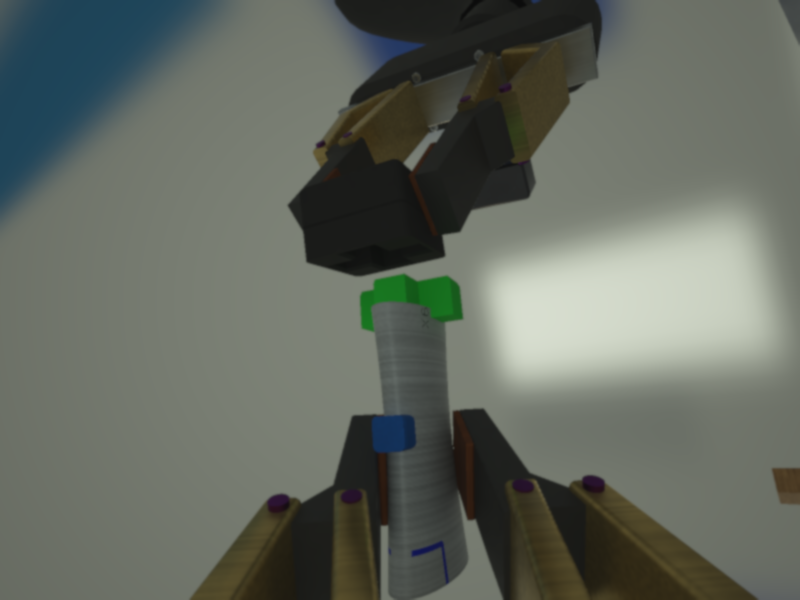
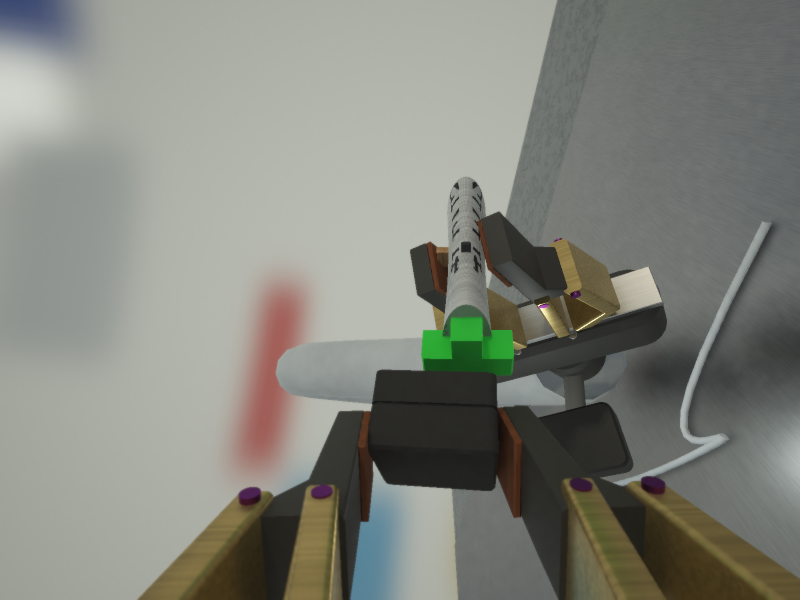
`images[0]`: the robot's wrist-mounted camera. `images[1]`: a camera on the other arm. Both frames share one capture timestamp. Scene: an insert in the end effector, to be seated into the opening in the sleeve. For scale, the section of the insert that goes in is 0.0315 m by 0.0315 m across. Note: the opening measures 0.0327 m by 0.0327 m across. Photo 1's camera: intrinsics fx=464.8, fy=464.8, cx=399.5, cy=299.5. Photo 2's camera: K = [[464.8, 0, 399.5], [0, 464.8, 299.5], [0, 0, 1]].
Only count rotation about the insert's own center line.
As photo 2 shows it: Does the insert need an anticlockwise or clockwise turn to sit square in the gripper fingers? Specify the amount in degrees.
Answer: Anticlockwise, 26 degrees

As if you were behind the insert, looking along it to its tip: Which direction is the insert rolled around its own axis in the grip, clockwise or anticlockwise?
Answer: Anticlockwise

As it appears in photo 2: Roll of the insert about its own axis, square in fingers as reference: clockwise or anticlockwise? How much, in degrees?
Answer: Clockwise, 26 degrees

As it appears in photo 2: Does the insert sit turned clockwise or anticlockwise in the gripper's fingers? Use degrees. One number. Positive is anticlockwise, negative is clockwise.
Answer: -26
